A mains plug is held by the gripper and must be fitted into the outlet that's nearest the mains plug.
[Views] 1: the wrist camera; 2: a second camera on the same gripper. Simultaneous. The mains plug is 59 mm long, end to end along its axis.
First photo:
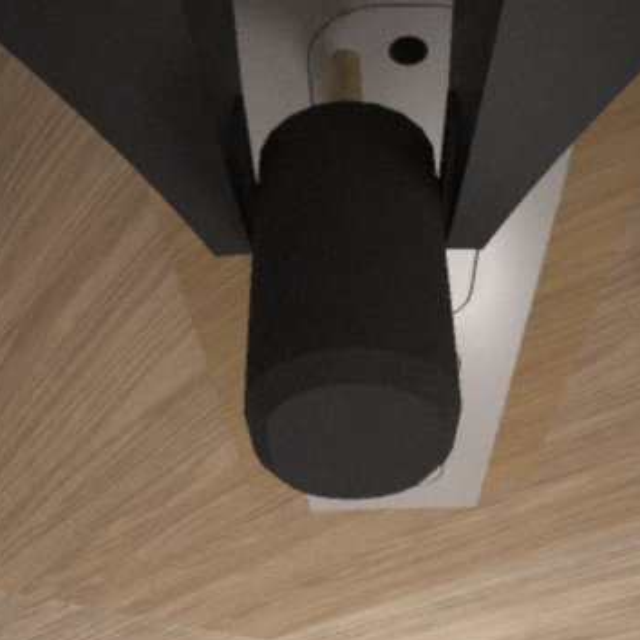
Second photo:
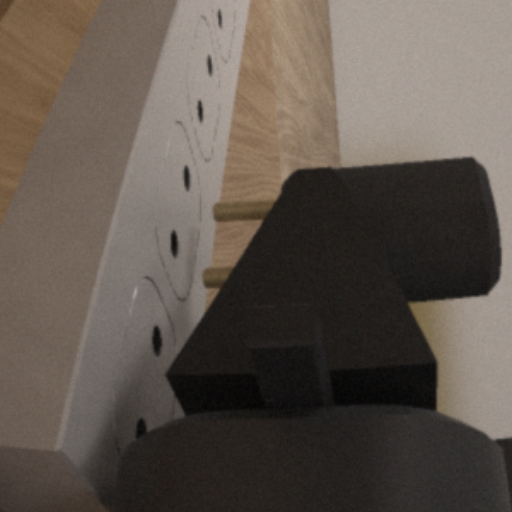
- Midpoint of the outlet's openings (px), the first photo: (406, 99)
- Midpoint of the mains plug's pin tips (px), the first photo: (345, 108)
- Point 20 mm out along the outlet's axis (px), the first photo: (415, 181)
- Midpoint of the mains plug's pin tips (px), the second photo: (209, 244)
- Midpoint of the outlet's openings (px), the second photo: (180, 209)
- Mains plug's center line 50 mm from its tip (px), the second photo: (446, 227)
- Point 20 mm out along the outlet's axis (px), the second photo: (276, 204)
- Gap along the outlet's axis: 4 mm
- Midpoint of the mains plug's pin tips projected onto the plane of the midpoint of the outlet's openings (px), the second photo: (189, 244)
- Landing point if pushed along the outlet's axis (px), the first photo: (345, 92)
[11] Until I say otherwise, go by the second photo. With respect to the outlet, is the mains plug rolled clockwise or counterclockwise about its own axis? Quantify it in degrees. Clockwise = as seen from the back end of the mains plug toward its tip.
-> Clockwise, 1°
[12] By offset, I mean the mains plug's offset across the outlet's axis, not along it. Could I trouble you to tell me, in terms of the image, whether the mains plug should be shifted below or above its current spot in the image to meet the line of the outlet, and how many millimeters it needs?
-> Above, 7 mm
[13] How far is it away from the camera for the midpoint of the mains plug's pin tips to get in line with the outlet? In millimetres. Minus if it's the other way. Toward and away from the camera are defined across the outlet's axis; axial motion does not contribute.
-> -6
